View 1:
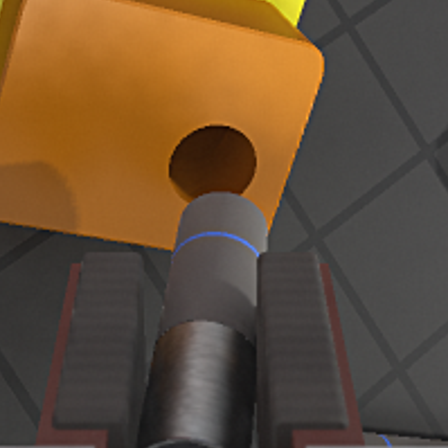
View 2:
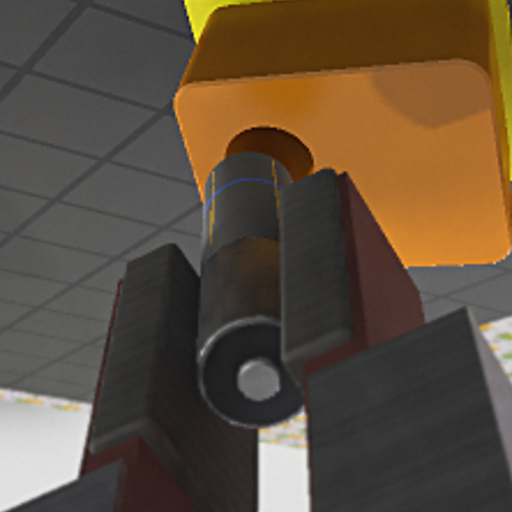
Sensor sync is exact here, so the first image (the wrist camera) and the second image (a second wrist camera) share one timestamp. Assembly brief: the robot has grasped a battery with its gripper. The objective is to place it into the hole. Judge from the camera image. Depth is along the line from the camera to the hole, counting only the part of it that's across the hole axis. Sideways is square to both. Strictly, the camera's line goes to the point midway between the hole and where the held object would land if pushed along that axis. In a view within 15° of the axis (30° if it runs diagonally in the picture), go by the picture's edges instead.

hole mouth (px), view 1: [212, 166]
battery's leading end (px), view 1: [223, 227]
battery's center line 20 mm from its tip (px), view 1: [211, 311]
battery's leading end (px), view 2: [249, 193]
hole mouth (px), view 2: [269, 163]
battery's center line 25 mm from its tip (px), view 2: [253, 269]
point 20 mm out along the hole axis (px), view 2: [247, 244]
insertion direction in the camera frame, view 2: [0.17, -0.49, 0.86]
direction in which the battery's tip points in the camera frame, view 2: [-0.04, -0.23, 0.97]
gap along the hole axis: 13 mm
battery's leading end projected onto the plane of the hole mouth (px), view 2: [263, 141]
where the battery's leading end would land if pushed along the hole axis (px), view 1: [205, 190]

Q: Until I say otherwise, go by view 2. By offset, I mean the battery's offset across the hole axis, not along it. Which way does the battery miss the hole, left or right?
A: left

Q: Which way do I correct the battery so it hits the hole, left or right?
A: right

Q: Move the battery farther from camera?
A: Yes

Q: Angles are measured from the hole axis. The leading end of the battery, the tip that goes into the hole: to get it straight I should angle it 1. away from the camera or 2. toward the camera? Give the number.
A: 2

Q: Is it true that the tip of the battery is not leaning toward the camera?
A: Yes

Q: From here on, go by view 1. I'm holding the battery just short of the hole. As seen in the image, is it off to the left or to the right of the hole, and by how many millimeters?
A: To the left, 3 mm

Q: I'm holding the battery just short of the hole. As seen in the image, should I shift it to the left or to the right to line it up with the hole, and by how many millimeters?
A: To the right, 3 mm
